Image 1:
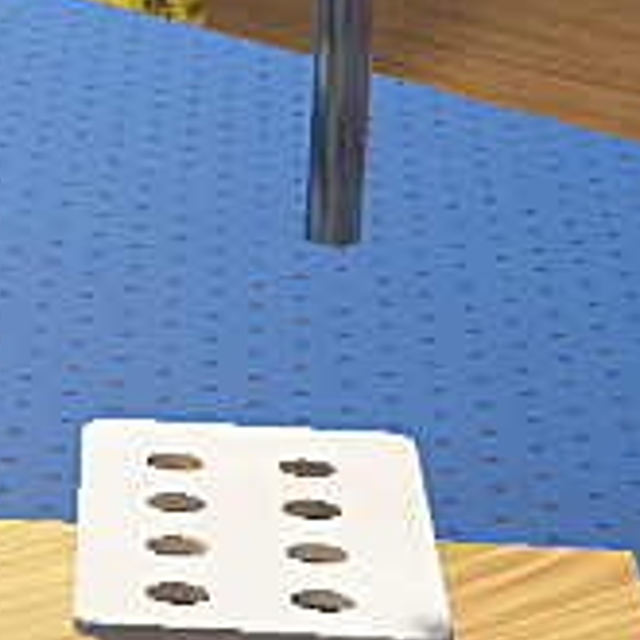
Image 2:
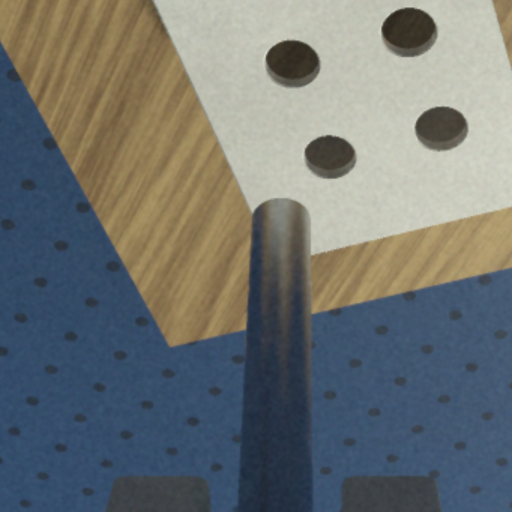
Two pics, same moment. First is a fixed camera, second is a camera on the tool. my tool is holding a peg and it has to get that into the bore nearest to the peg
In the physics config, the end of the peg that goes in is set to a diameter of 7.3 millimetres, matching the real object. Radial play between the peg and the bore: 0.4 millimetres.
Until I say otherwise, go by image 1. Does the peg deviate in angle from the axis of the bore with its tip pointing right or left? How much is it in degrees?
1° right

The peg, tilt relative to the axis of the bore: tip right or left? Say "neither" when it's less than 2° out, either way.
neither

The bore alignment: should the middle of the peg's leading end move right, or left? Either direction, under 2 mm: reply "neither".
neither

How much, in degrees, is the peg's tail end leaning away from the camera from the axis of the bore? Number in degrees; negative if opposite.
+3

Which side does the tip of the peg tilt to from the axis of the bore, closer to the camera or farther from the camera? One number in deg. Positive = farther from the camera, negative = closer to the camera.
-3

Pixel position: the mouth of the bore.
(312, 509)

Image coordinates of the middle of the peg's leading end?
(332, 240)

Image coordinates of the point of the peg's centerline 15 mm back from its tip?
(339, 122)

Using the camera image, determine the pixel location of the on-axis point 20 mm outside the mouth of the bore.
(323, 362)

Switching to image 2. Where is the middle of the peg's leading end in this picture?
(281, 220)

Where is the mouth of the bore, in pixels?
(291, 64)

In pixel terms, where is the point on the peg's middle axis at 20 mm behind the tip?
(278, 343)

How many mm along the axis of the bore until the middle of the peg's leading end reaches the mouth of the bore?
36.1 mm

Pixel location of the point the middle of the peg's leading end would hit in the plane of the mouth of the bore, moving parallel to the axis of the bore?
(292, 64)

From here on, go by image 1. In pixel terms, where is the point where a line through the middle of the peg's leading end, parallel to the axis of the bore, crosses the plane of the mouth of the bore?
(312, 509)
